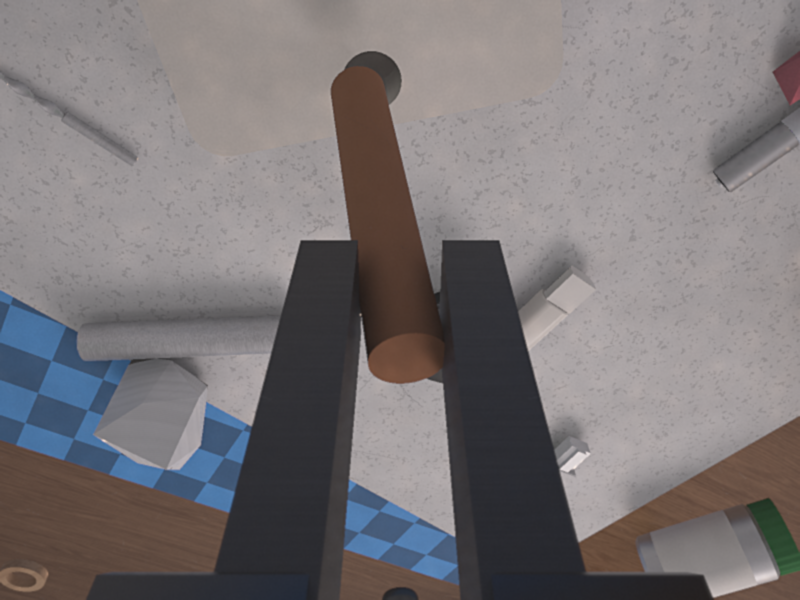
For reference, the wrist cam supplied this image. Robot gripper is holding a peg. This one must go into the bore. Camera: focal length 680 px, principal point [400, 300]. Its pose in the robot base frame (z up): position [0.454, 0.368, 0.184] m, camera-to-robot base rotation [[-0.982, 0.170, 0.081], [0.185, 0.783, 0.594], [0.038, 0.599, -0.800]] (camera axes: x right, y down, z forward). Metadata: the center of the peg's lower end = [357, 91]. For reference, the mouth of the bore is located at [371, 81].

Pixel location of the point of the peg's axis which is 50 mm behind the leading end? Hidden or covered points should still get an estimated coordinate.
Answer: [380, 212]
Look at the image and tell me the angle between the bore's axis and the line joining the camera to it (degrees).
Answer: 19.0°
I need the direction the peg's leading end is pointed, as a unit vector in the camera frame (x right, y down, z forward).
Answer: [-0.14, -0.73, 0.67]
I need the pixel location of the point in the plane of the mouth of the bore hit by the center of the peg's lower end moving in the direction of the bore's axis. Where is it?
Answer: [358, 74]
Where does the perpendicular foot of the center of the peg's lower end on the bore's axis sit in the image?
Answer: [372, 98]
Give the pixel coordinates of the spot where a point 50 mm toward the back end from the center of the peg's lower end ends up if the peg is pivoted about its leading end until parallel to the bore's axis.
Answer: [354, 176]
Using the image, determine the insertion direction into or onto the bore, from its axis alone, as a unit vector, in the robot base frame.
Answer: [0.00, 0.00, -1.00]
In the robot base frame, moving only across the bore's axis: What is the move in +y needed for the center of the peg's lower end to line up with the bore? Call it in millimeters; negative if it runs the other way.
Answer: 2.7
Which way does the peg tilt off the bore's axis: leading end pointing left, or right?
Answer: left
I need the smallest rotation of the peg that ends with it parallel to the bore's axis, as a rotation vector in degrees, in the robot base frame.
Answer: [12, 4, 0]
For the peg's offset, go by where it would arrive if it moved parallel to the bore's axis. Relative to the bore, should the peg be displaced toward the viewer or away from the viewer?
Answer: Away from the viewer
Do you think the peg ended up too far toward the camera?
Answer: Yes
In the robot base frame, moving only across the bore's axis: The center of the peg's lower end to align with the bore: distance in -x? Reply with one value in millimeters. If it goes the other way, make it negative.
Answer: 3.4
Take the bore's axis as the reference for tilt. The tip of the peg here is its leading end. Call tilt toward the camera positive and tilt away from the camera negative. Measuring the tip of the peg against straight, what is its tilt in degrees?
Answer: +10.5°
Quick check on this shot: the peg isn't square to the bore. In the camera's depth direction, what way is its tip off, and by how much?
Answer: Toward the camera, 10.5°
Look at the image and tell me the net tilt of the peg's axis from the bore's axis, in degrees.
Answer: 12.2°
